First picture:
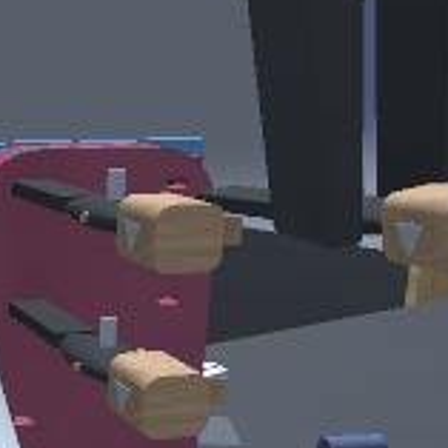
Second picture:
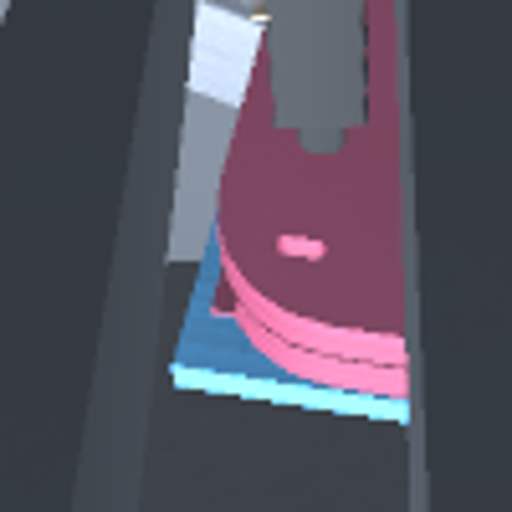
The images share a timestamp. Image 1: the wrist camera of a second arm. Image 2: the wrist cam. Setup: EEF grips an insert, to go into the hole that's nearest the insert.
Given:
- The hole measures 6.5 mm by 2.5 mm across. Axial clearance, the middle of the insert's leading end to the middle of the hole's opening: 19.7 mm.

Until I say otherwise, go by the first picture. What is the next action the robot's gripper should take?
Swing the insert's tail end 3° down in the image, pivoting on its leading end. Twist it 10° clockwise, as seen from its tail end. Move the insert 1.4 mm up in the image and 3.0 mm away from the camera. Then push it straight in.
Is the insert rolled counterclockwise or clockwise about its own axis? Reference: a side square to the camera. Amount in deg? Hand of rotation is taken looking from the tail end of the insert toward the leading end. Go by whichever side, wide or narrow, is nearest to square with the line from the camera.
Unclear from this view: probably between 13° clockwise and 23° counterclockwise. A closer look or another angle would help.
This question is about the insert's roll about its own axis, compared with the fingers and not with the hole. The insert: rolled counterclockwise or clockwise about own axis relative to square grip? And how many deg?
Unclear from this view: probably between 8° clockwise and 21° counterclockwise. A closer look or another angle would help.
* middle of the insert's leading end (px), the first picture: (203, 194)
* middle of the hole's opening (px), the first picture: (177, 183)
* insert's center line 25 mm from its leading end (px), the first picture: (259, 202)
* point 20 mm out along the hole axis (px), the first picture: (215, 191)
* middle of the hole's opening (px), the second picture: (299, 247)
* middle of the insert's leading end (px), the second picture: (322, 147)
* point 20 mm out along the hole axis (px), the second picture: (295, 147)
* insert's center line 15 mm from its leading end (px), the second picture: (318, 69)
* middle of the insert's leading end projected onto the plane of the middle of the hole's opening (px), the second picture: (325, 246)
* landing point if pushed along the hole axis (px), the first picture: (166, 186)
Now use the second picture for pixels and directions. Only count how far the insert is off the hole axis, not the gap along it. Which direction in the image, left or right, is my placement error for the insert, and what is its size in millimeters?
Right, 3.3 mm
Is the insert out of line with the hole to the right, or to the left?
right
